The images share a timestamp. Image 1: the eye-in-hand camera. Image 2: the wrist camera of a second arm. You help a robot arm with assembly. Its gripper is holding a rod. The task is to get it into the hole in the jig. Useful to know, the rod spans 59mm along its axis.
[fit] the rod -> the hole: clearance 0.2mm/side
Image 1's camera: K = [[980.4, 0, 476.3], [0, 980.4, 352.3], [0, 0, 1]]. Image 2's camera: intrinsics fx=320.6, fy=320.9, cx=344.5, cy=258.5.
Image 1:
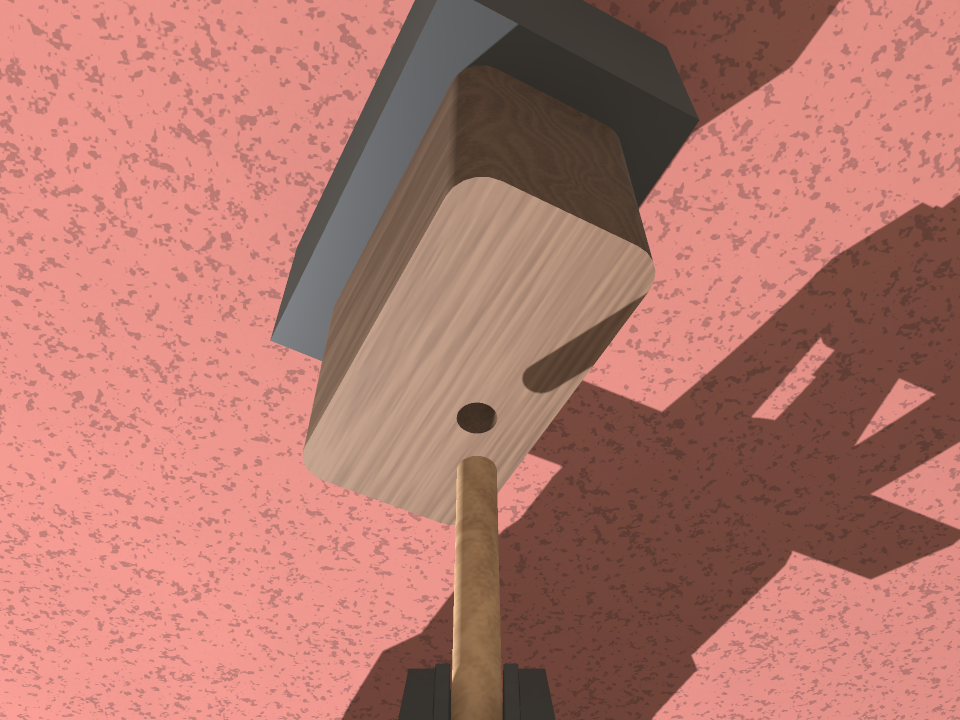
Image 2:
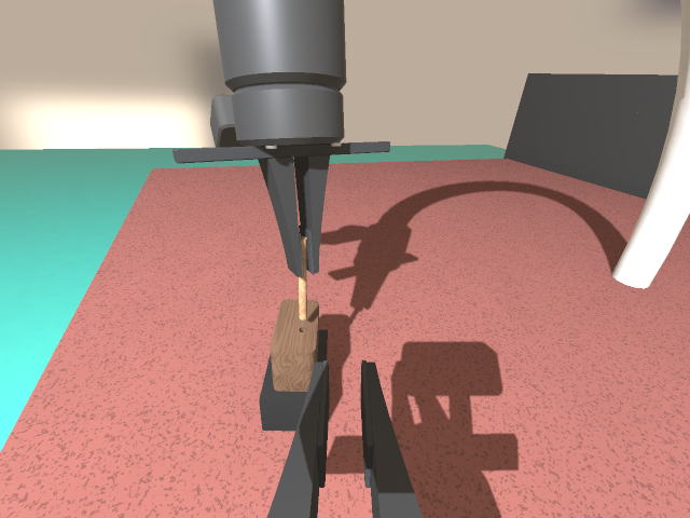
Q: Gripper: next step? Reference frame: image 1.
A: It's lined up and straight, so push it straight in.
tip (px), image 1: (476, 470)
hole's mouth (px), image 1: (476, 418)
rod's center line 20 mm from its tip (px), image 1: (476, 590)
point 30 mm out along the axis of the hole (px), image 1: (477, 585)
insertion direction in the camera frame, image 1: [0.00, -0.60, 0.80]
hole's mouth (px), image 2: (303, 329)
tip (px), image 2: (303, 317)
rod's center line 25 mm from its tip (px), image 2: (302, 286)
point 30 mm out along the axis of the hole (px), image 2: (302, 293)
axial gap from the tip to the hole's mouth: 10.7 mm
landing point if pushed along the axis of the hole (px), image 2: (303, 329)
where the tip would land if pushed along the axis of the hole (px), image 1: (476, 418)
